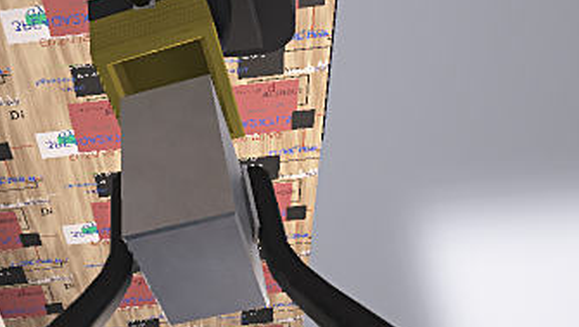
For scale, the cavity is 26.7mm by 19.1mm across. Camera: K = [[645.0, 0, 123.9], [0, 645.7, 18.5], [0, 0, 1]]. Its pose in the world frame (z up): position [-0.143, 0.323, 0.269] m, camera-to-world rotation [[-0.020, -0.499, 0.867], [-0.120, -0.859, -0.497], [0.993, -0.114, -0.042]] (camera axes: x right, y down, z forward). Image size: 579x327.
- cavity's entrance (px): (172, 100)
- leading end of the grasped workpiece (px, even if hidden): (181, 130)
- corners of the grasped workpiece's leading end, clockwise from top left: (123, 97), (207, 75), (236, 160), (159, 178)
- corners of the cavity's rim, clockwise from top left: (112, 67), (200, 41), (227, 130), (147, 152)
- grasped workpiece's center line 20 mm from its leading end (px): (191, 206)
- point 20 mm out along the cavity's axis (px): (186, 168)
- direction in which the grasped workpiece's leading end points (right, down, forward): [-0.01, -0.56, 0.83]
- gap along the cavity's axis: 8 mm
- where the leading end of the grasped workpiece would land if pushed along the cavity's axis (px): (176, 104)
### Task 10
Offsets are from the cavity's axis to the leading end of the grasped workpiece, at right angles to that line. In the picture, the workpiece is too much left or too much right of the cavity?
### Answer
Too much right
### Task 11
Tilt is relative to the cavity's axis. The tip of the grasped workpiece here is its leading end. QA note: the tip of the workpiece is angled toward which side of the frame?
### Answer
Right
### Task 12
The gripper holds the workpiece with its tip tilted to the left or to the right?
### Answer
The tip is tilted to the right.
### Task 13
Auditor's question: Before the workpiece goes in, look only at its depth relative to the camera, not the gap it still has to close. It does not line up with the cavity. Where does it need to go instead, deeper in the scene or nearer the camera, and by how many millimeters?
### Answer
Nearer the camera, 1 mm
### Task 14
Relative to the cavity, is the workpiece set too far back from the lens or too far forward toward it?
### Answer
Too far back from the lens, 1 mm.
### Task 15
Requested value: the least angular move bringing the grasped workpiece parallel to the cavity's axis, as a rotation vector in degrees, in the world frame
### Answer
[0, 4, 0]
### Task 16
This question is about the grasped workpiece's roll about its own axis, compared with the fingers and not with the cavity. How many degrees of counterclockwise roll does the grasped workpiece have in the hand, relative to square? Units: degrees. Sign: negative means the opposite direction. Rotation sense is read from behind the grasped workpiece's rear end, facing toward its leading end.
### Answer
16
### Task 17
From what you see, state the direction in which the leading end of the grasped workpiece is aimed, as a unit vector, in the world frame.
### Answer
[1.00, 0.07, 0.02]
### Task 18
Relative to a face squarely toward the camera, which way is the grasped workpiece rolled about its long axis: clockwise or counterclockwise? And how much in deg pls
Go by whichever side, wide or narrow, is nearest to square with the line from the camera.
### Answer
11° counterclockwise
